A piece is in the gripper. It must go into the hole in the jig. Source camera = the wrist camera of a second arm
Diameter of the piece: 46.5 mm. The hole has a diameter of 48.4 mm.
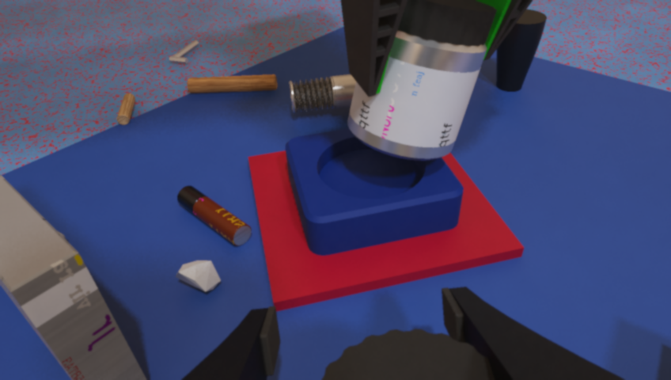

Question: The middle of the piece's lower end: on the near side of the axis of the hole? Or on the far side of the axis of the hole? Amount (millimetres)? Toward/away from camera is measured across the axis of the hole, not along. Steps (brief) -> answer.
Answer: Leading end at (399, 136), hole at (370, 164)
Gap along the axis ≈ 12.6 mm
Pushed straight in, it lands at (397, 160)
Its miss has a component of 4.3 px to the far side
Scale that way ≈ 1.29 px/mm
Offset = 4.3 / 1.29 = 3.3 mm
Answer: 3.3 mm to the far side
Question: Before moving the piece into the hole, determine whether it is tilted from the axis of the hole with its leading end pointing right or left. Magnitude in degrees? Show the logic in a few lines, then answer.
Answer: Leading end at (399, 136)
50 mm back along its center line: (431, 19)
If it were straight, that would be at (404, 21)
The difference has a component of 28.6 px right
At about 2.69 px/mm, that's 28.6 / 2.69 = 10.6 mm
Its tail end leans asin(10.6 / 50) = 12° that way, so its leading end points left
Answer: 12 degrees left
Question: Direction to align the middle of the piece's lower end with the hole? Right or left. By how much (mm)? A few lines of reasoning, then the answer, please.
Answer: Leading end at (399, 136), hole at (370, 164)
Gap along the axis ≈ 12.6 mm
Pushed straight in, it lands at (397, 160)
Its miss has a component of 26.9 px right
Scale that way ≈ 2.24 px/mm
Offset = 26.9 / 2.24 = 12.0 mm
Answer: 12.0 mm left
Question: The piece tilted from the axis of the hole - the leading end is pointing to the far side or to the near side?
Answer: near side
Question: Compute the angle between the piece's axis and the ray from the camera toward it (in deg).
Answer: 68
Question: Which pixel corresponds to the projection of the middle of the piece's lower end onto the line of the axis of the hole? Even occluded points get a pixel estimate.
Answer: (370, 140)
